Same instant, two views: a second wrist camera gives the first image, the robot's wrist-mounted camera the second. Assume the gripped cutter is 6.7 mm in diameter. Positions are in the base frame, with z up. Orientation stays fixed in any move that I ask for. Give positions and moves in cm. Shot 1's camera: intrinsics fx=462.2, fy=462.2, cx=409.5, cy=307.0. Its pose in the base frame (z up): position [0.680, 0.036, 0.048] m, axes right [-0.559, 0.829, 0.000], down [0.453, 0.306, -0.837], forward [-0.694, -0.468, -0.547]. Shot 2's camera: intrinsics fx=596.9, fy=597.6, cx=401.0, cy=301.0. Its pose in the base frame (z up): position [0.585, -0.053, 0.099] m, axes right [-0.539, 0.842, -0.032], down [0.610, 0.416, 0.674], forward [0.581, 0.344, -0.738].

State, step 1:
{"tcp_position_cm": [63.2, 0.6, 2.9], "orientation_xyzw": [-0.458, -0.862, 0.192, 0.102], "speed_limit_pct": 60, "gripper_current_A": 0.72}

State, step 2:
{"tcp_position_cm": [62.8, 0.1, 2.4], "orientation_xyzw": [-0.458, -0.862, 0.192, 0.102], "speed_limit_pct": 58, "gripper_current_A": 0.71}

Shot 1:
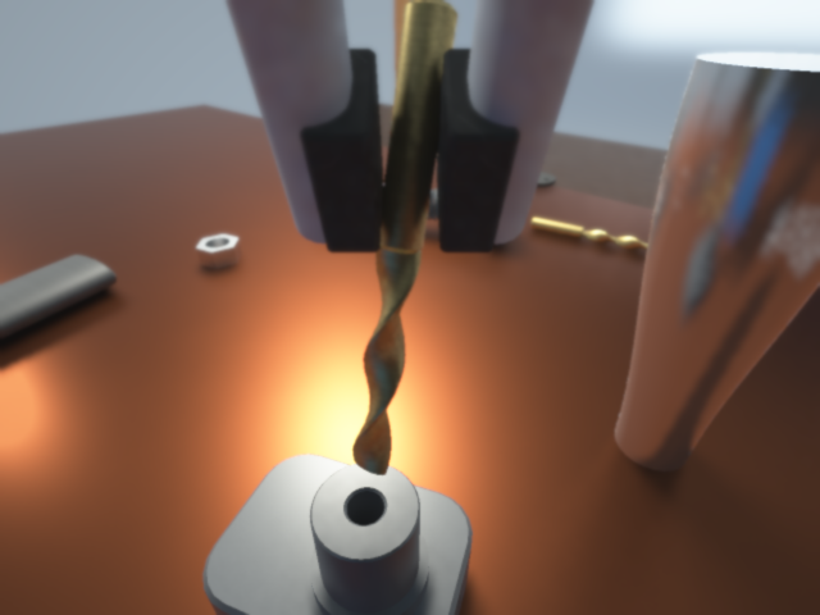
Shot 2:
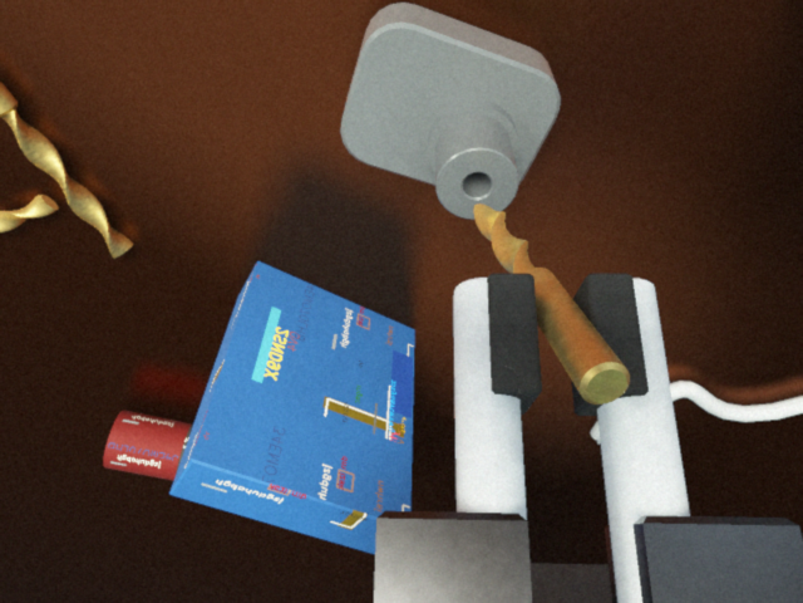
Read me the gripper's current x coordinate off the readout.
62.8
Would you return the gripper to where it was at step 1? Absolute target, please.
[63.2, 0.6, 2.9]
